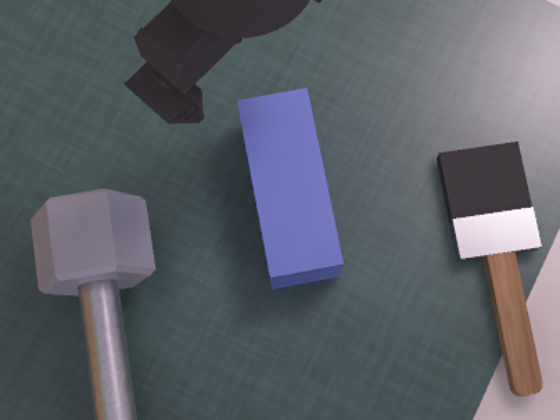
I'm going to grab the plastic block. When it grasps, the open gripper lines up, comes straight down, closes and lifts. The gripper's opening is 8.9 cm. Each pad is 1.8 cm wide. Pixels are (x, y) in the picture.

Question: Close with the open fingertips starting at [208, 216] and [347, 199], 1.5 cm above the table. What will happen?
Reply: It's held firmly, and lifts cleanly.
